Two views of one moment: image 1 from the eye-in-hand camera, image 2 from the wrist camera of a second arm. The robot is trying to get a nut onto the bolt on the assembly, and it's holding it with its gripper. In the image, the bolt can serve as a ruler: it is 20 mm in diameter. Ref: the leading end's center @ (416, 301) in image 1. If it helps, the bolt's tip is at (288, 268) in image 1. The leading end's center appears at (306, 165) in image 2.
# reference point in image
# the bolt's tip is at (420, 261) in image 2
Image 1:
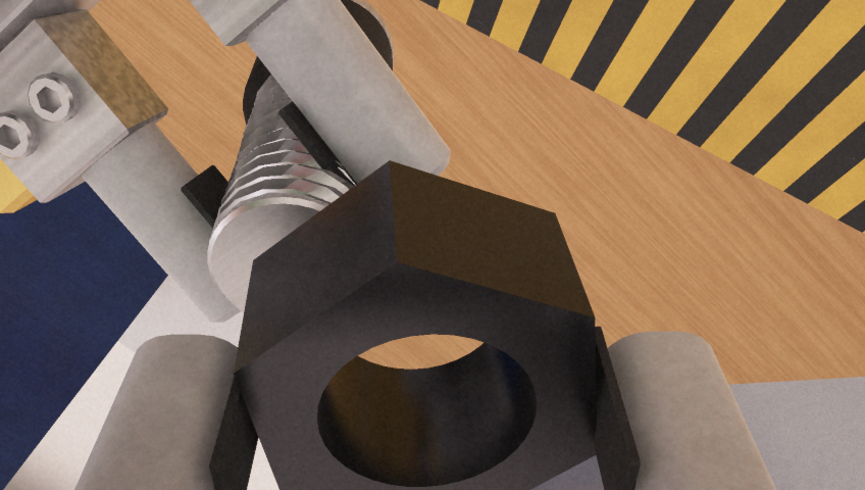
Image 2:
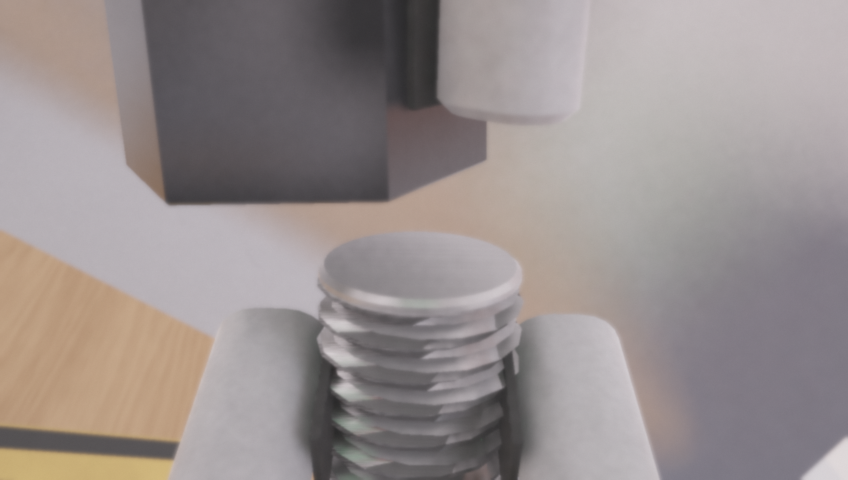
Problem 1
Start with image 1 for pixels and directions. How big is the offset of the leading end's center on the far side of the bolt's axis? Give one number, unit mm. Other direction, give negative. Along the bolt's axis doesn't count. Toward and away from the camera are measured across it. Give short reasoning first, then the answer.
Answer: Image 1: leading end at (416, 301), bolt at (288, 268)
Image 2: leading end at (306, 165), bolt at (420, 261)
Let g be the gap along the axis, d the offset away from image 1's camera, and s the offset to the right in image 1
s ≈ 14.8 mm
In image 1 it looks 1.3 mm out along the axis: 0.62 g + 0.78 d - 0.1 s = 1.3
In image 2 it looks 9.6 mm out along the axis: 0.94 g + 0.25 d + 0.24 s = 9.6
Solving: g = 7.0 mm, d = -2.0 mm
Answer: -2.0
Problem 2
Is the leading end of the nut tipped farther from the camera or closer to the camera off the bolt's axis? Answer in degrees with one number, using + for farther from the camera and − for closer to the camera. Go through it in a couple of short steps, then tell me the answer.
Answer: Leading end at (416, 301)
10 mm back along its center line: (422, 364)
If it were straight, that would be at (418, 365)
The difference has a component of 0.5 px closer to the camera
At about 7.19 px/mm, that's 0.5 / 7.19 = 0.1 mm
Its back end leans asin(0.1 / 10) = 1° that way, so its leading end points farther from the camera
Answer: 1
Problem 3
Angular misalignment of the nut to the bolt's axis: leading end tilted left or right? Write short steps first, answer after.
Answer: Leading end at (416, 301)
10 mm back along its center line: (422, 364)
If it were straight, that would be at (418, 365)
The difference has a component of 4.4 px right
At about 9.8 px/mm, that's 4.4 / 9.8 = 0.4 mm
Its back end leans asin(0.4 / 10) = 2° that way, so its leading end points left
Answer: left
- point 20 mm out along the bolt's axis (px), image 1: (266, 392)
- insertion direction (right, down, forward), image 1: [-0.03, -0.58, 0.81]
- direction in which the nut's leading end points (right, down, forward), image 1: [-0.08, -0.58, 0.81]
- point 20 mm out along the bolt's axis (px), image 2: (425, 43)
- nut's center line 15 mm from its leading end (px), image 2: (296, 12)
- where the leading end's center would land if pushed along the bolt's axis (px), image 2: (308, 229)
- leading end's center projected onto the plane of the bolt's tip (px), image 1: (415, 264)
